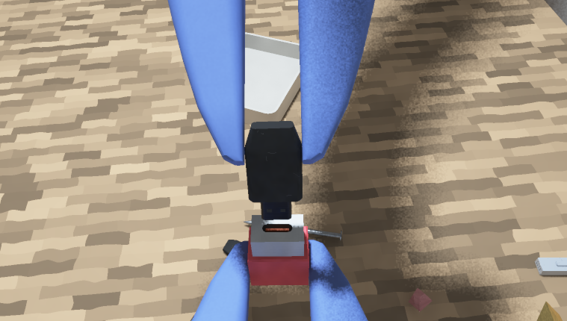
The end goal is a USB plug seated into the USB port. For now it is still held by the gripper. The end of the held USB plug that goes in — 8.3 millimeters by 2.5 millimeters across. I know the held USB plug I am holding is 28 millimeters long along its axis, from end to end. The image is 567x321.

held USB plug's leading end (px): [276, 217]
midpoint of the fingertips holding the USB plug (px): [273, 162]
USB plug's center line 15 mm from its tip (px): [274, 170]
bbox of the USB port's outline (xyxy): [262, 223, 292, 232]
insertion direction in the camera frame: [0.05, 0.65, 0.76]
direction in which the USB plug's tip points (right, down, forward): [0.05, 0.86, 0.51]
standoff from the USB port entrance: 5.3 mm
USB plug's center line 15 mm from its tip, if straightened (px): [274, 183]
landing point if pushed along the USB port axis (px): [277, 228]
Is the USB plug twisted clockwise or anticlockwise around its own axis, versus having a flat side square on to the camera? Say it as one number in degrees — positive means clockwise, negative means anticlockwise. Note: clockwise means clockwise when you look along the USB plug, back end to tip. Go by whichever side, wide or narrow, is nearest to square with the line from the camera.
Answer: 3
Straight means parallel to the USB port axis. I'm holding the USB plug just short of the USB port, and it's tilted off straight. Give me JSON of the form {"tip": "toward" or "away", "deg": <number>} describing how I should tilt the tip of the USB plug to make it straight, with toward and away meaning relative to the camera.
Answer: {"tip": "away", "deg": 19}
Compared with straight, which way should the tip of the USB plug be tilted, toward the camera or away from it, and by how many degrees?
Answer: Away from the camera, 19°
